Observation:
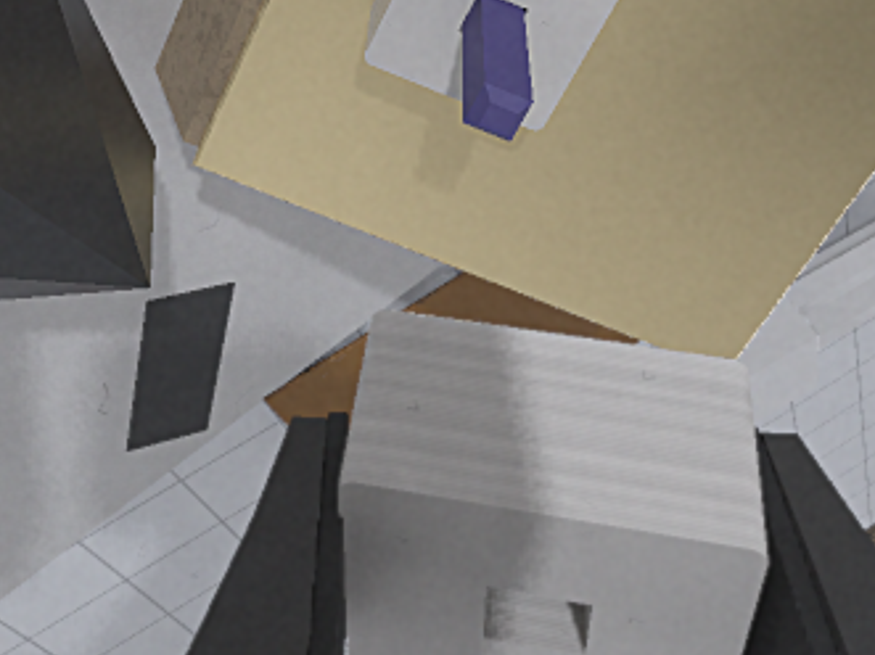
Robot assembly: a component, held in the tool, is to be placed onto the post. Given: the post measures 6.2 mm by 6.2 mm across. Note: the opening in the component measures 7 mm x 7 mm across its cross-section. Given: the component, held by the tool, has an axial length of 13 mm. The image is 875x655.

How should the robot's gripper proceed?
Tilt the component's back end 7 degrees right and 10 degrees to the near side, pivoting on its leading end. Turn it 23 degrees clockwise, as seen from its back end. Move the component 2 mm left and 4 mm to the far side. Then guide it straight on.
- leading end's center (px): (545, 439)
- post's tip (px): (498, 119)
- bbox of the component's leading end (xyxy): [371, 304, 750, 561]
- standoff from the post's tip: 48 mm
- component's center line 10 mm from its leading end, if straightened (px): (555, 559)
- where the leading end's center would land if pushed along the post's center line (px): (516, 86)
